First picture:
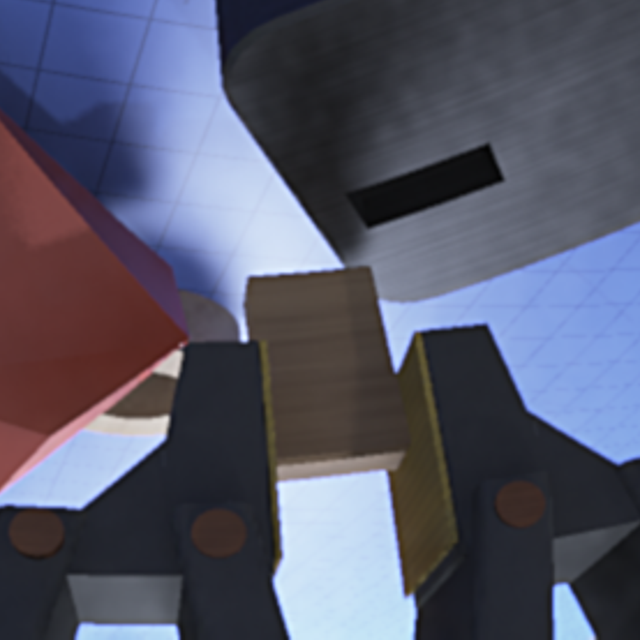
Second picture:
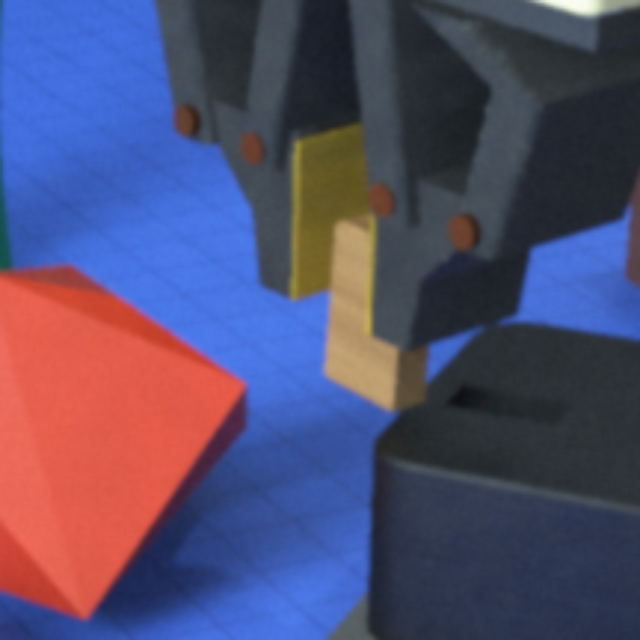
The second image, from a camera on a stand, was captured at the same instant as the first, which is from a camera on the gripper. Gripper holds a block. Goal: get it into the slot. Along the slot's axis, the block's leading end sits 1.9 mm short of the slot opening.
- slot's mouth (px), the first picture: (426, 188)
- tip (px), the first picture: (305, 282)
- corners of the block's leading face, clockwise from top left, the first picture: (250, 275), (364, 265), (358, 288), (247, 297)
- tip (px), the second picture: (373, 391)
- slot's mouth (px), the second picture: (508, 404)
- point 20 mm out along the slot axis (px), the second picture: (516, 270)
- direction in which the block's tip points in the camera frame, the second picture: [-0.02, 0.89, 0.46]
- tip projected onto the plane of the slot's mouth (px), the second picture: (373, 404)
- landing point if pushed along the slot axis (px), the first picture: (304, 269)
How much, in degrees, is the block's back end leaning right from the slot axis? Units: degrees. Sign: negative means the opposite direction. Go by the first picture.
3
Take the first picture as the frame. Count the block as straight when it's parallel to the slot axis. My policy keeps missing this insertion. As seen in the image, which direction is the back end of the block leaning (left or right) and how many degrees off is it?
Right, 3 degrees
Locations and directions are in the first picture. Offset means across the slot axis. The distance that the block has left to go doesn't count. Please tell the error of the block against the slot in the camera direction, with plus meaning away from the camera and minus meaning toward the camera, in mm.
+11.4 mm
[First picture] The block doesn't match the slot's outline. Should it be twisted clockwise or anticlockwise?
anticlockwise
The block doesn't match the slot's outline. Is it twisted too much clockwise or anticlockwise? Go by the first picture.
clockwise
